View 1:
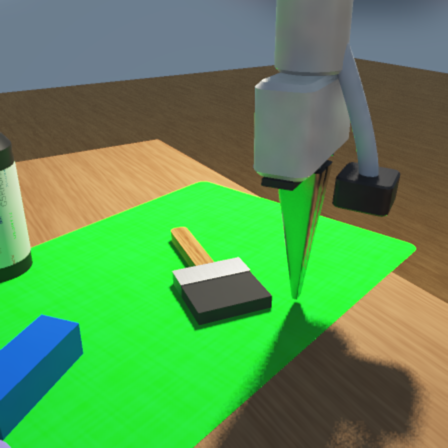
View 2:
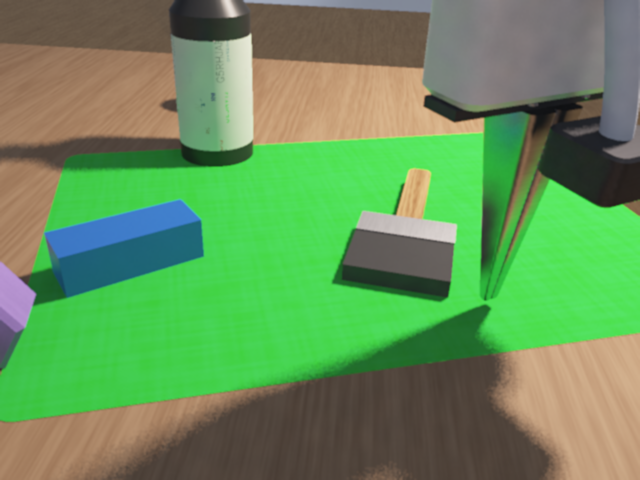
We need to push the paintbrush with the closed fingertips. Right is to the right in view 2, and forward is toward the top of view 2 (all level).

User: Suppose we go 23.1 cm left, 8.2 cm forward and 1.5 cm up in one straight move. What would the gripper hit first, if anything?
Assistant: The paintbrush
